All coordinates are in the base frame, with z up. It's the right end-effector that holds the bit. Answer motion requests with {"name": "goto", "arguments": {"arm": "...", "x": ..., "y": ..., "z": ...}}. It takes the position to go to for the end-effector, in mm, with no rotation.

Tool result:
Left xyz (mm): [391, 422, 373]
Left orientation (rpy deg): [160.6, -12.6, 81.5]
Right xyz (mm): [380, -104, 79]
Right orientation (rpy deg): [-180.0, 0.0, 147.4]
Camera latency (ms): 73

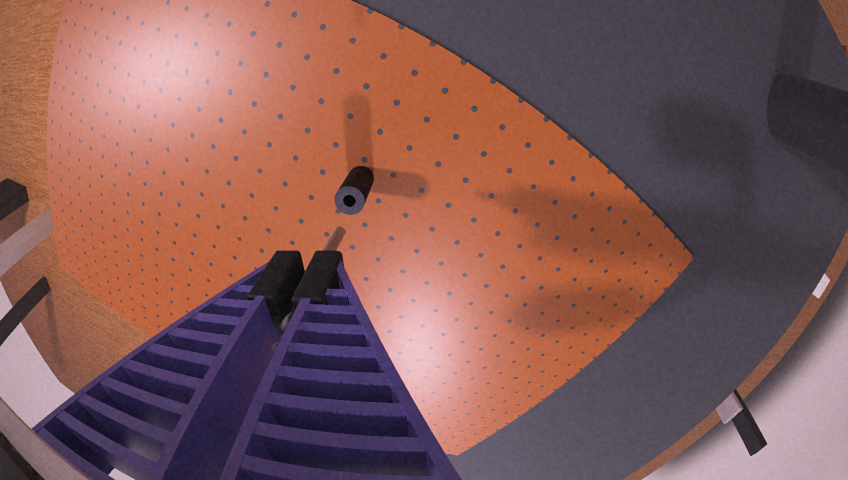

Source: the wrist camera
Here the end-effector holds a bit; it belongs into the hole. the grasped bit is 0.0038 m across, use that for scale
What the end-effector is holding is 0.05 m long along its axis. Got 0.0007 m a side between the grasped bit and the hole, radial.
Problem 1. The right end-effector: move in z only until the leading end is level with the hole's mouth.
{"name": "goto", "arguments": {"arm": "right", "x": 380, "y": -104, "z": 52}}
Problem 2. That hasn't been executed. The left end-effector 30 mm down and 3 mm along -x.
{"name": "goto", "arguments": {"arm": "left", "x": 388, "y": 422, "z": 343}}
